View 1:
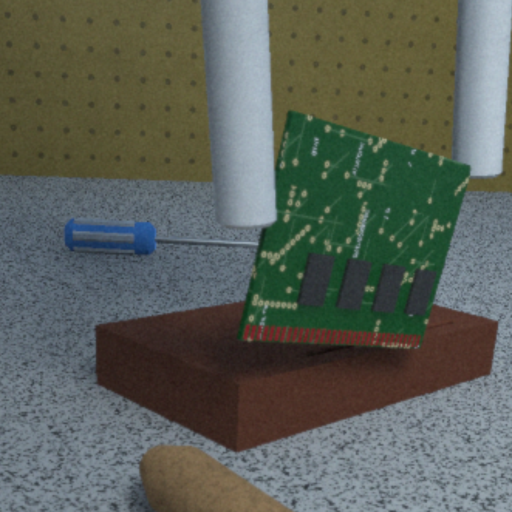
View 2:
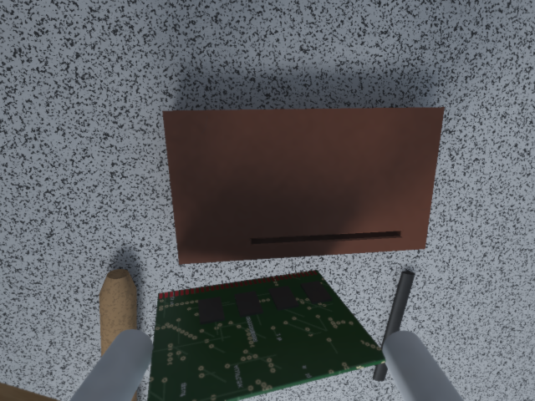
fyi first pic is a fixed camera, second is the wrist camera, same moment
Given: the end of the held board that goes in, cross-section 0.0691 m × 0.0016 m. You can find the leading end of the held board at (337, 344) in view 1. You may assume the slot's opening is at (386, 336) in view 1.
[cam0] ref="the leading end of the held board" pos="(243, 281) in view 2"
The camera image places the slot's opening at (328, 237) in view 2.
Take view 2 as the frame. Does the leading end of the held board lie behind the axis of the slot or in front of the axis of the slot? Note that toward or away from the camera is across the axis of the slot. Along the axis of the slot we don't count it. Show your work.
View 2: leading end at (243, 281), slot at (328, 237)
View 1: leading end at (337, 344), slot at (386, 336)
Let g be the gap along the axis, d the offset away from view 2's camera, and s the offset to the right in view 2
s ≈ -41.9 mm
In view 2 it looks -5.9 mm out along the axis: 0.47 g + 0.83 d + 0.28 s = -5.9
In view 1 it looks -3.3 mm out along the axis: 0.97 g - 0.09 d + 0.24 s = -3.3
Solving: g = 7.2 mm, d = 2.9 mm
=> Behind
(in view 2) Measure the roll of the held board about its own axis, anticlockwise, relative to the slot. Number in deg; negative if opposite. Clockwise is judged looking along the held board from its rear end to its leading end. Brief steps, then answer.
Across its leading end, its midline runs from (161, 294) to (314, 271)
Matched to the slot, that would run from (162, 295) to (314, 269)
So it's rolled about 1° clockwise
=> -1
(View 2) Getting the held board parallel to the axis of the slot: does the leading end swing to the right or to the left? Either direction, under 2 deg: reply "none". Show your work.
Leading end at (243, 281)
50 mm back along its center line: (279, 382)
If it were straight, that would be at (246, 379)
The difference has a component of 28.2 px to the right
At about 3.65 px/mm, that's 28.2 / 3.65 = 7.7 mm
Its rear end leans asin(7.7 / 50) = 9° that way, so its leading end points to the left
=> Right
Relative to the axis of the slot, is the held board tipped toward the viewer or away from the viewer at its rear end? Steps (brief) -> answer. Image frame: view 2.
Leading end at (243, 281)
50 mm back along its center line: (279, 382)
If it were straight, that would be at (246, 379)
The difference has a component of 16.2 px away from the viewer
At about 2.9 px/mm, that's 16.2 / 2.9 = 5.6 mm
Its rear end leans asin(5.6 / 50) = 6° that way, so its leading end points toward the viewer
=> Away
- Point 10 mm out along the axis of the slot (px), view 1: (390, 304)
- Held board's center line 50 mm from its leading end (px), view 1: (389, 148)
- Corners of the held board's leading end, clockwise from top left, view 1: (240, 339), (412, 347), (417, 348), (245, 341)
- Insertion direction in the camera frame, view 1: [-0.06, 0.93, 0.37]
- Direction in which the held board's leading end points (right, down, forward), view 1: [-0.23, 0.93, 0.29]
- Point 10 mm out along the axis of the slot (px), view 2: (335, 247)
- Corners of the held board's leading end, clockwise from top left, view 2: (161, 292), (314, 269), (313, 272), (162, 295)
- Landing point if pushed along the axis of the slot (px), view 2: (243, 273)
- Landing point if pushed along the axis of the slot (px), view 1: (335, 371)
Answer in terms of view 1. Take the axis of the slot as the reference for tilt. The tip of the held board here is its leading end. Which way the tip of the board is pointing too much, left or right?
It points too much to the left.
